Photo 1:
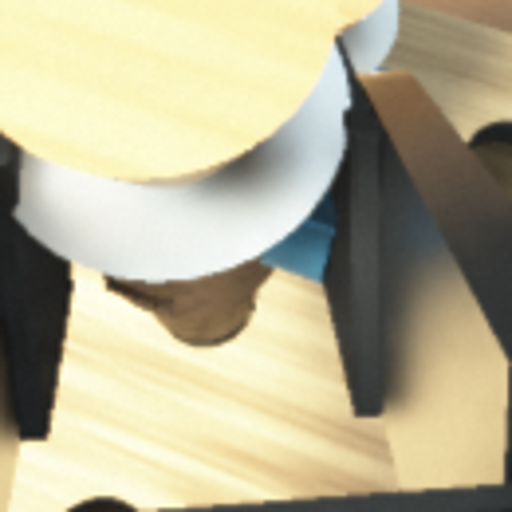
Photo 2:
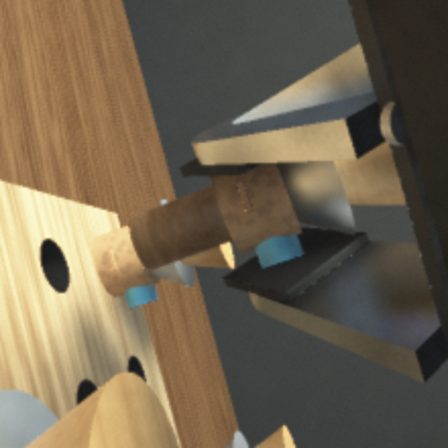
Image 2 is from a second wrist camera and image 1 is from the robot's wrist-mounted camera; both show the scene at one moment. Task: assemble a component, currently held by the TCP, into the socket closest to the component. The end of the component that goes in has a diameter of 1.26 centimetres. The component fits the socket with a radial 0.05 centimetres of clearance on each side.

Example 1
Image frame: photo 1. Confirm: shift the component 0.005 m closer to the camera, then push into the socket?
No. That move goes the wrong way. Shift the component 0.005 m farther from the camera. Then slide it straight in.
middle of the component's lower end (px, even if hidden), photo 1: (201, 283)
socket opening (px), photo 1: (205, 295)
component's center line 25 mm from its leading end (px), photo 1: (183, 194)
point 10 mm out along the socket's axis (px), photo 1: (203, 271)
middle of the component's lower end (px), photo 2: (140, 243)
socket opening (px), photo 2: (55, 265)
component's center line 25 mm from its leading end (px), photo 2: (248, 203)
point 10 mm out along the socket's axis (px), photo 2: (93, 252)
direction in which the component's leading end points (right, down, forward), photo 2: [-0.92, 0.35, 0.17]
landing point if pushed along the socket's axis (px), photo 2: (47, 274)
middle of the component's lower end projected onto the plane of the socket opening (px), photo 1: (207, 337)
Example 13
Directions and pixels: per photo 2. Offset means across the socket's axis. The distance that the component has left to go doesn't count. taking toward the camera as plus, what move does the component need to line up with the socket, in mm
-5 mm
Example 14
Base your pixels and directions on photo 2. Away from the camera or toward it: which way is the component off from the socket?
toward
